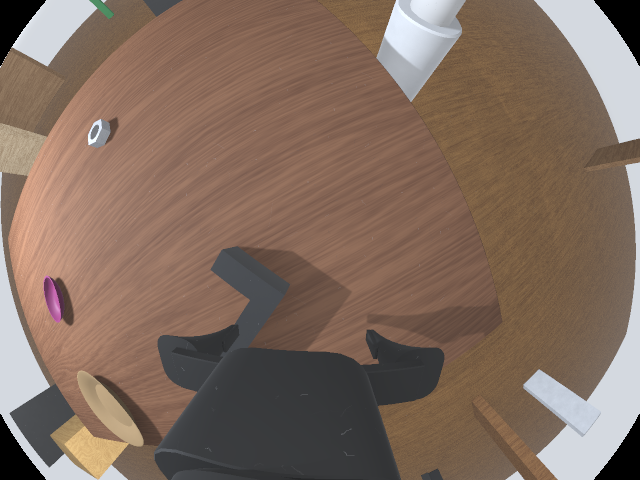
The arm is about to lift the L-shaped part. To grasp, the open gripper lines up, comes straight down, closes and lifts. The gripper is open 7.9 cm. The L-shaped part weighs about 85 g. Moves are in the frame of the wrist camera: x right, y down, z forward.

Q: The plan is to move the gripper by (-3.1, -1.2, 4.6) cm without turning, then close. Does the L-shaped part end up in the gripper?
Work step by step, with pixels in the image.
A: Open fingertips: (222, 292) and (316, 297)
Their height above the table: 1.2 cm
Way in: clear.
The fingers overlap it by 2.0 cm from their tips.
Width at the pads: 2.5 cm
Once gripped, the pads press on it about 25° from head-on.
Weight: about 85 g
Center of mass: (240, 323), 3.4 cm horizontally from the middle of where it's gripped
The pads can hold that.
Answer: Yes.
